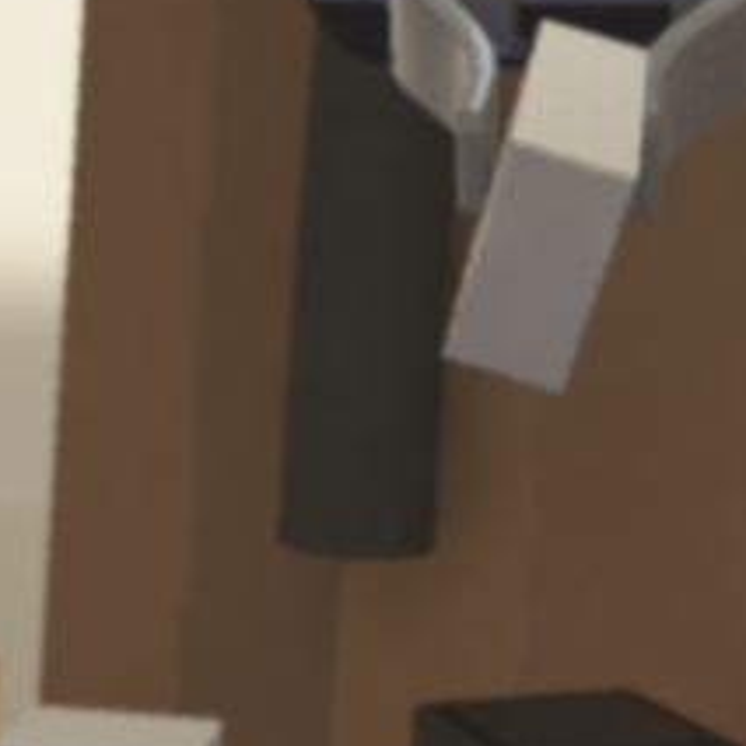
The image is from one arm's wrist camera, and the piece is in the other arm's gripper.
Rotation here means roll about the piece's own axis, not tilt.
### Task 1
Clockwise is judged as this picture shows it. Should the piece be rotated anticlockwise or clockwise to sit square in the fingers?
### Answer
anticlockwise

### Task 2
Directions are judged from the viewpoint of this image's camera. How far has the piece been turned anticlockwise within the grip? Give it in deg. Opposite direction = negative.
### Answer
-17
